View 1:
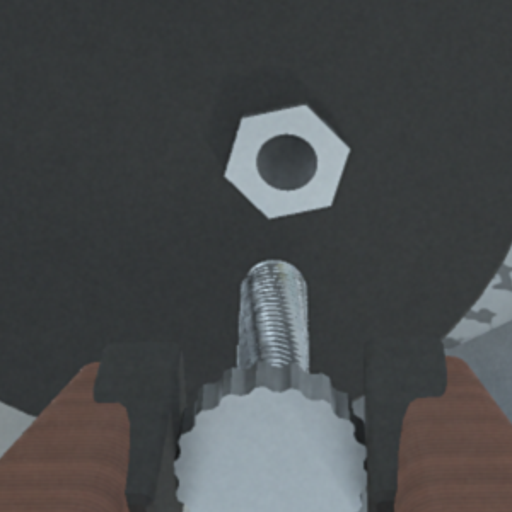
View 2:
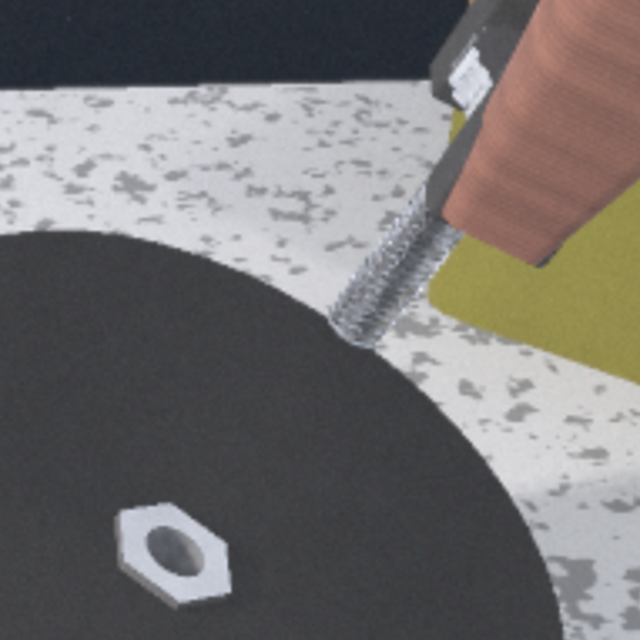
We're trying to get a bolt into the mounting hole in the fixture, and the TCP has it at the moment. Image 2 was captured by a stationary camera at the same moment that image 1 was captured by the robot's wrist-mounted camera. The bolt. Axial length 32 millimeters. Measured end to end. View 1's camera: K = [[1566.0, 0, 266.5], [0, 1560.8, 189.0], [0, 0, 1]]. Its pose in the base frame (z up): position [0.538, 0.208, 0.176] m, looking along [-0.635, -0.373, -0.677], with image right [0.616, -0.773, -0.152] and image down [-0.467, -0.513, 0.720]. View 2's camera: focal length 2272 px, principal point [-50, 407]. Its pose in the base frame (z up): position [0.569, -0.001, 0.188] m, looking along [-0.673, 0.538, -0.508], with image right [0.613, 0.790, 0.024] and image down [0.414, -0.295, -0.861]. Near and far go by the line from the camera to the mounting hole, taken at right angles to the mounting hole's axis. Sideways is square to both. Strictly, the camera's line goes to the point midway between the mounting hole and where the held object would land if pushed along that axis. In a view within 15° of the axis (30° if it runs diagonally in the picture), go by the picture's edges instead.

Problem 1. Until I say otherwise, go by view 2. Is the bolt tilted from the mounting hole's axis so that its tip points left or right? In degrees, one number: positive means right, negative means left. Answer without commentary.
-2
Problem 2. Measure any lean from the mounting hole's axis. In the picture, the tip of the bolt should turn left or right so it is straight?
right
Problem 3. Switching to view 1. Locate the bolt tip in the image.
[274, 287]
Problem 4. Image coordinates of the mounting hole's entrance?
[286, 162]
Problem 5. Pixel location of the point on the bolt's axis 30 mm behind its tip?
[271, 459]
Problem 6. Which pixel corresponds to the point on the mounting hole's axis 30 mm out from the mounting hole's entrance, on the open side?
[278, 280]
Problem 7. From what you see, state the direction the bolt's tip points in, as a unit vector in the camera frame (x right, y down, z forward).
[0.01, -0.37, 0.93]
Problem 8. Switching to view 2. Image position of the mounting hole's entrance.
[175, 551]
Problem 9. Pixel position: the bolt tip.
[353, 326]
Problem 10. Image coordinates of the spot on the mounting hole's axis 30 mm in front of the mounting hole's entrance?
[313, 354]
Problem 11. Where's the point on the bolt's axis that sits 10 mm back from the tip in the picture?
[408, 254]
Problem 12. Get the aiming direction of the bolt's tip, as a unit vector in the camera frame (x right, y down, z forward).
[-0.41, 0.65, 0.64]
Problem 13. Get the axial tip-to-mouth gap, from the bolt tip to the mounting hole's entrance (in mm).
35 mm
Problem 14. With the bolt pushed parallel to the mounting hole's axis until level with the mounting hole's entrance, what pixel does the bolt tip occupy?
[189, 557]
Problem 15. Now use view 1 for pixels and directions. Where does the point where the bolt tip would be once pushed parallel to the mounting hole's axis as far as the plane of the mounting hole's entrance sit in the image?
[285, 149]
